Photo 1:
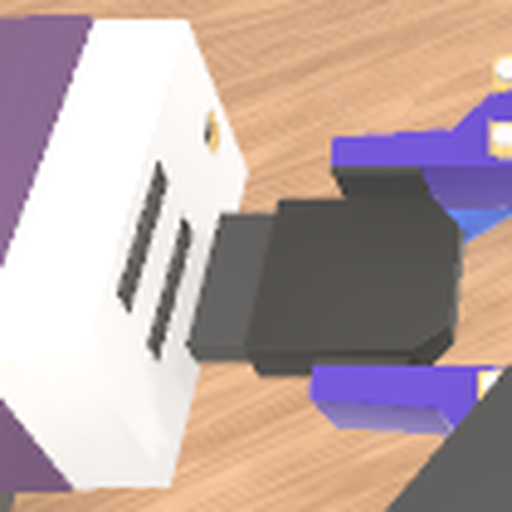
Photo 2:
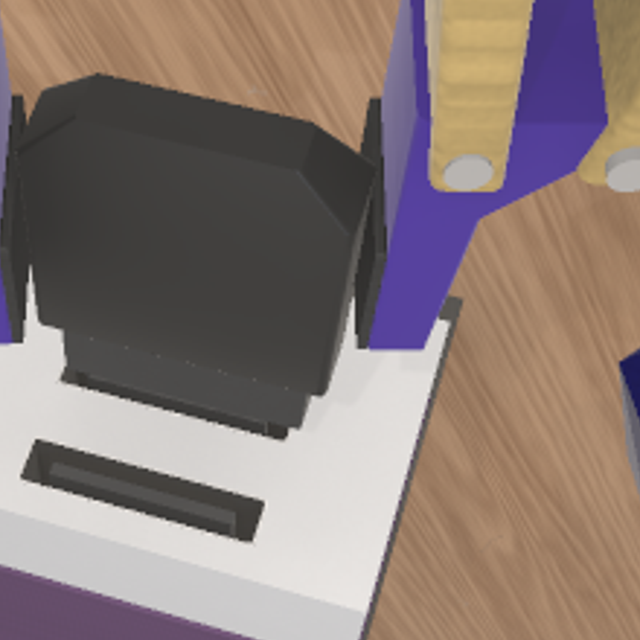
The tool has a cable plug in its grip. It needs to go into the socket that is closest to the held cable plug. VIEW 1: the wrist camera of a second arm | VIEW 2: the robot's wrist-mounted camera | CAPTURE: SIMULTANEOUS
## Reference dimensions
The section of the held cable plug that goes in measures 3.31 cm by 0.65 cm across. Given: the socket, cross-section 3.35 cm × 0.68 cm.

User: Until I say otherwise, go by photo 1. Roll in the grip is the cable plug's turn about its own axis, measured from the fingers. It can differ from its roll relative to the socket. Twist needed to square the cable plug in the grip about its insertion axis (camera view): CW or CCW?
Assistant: CCW

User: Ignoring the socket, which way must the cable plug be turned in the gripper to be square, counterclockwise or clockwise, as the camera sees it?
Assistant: It must be turned counterclockwise in the gripper.

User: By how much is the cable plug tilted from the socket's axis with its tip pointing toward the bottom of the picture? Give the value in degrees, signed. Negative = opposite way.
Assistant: 0

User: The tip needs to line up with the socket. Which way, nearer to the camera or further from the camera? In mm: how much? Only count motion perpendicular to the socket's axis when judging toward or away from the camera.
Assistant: further, 4 mm

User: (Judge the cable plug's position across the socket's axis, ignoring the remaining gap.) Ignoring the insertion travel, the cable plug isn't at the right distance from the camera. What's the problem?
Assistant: It's too close to the camera.
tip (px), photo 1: [207, 286]
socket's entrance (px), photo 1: [171, 286]
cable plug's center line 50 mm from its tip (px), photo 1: [457, 284]
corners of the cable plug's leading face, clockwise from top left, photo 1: [219, 212], [228, 232], [195, 364], [185, 345]
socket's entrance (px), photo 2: [177, 391]
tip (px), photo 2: [188, 380]
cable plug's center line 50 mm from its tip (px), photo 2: [195, 121]
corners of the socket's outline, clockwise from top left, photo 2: [74, 343], [298, 402], [285, 442], [58, 381]
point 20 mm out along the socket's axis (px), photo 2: [178, 309]
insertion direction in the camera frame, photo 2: [0.04, 0.42, 0.91]
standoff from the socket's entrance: 9 mm
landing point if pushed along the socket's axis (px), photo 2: [187, 413]
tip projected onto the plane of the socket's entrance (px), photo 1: [163, 286]
